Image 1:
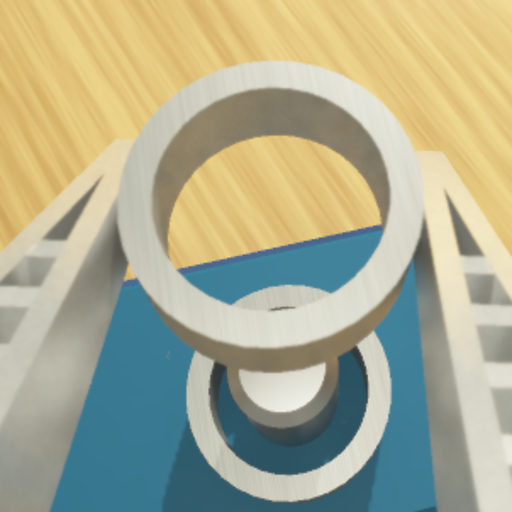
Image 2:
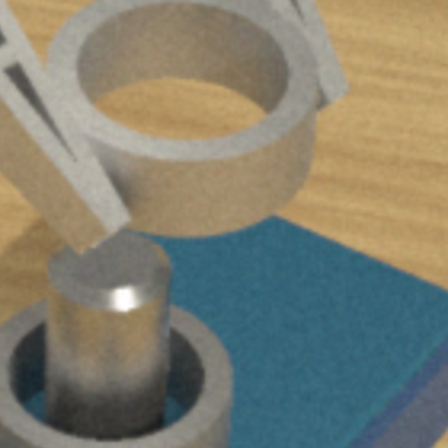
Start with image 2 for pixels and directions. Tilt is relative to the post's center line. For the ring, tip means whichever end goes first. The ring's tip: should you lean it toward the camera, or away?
toward
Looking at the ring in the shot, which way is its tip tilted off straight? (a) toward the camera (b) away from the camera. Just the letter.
b
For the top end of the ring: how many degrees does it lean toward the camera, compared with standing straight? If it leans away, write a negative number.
+3°
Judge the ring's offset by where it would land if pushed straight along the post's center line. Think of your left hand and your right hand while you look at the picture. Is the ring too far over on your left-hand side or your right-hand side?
It's too far over on the right-hand side.
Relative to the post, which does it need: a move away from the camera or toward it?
away
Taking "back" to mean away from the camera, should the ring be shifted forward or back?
back
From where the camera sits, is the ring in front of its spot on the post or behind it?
in front
